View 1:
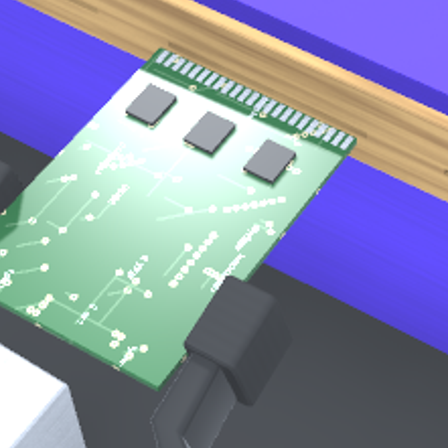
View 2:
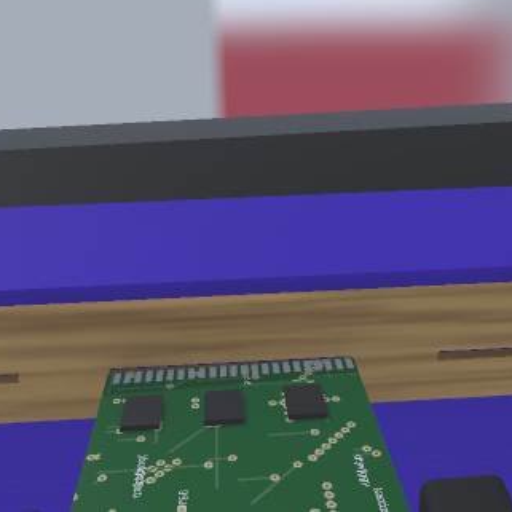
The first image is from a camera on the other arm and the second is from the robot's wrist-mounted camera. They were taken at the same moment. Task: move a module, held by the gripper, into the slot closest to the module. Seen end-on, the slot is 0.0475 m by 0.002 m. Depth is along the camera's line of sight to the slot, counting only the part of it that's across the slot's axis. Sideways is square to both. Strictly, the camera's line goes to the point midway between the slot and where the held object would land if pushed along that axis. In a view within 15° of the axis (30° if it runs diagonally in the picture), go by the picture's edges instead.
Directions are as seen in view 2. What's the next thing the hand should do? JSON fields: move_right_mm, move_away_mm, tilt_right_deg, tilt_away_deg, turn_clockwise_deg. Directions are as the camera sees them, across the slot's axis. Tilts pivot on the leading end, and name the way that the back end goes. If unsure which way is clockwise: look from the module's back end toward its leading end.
{"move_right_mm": 0.0, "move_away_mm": 1.5, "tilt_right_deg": 1, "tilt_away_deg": 3, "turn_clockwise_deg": 1}
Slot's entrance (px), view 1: (265, 88)
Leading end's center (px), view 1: (257, 93)
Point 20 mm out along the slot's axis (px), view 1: (210, 157)
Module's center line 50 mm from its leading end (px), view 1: (105, 267)
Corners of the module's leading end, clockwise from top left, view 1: (162, 47), (355, 136), (355, 142), (163, 52)
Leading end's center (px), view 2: (231, 368)
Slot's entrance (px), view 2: (231, 366)
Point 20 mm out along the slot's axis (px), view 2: (236, 435)
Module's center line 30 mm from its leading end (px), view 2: (236, 477)
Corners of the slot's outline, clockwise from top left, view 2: (109, 368), (350, 356), (350, 365), (110, 377)
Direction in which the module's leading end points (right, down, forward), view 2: [-0.03, -0.13, 0.99]
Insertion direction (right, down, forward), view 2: [-0.05, -0.18, 0.98]
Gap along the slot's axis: 3 mm
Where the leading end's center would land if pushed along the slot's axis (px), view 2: (230, 360)
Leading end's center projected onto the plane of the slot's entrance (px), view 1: (264, 84)
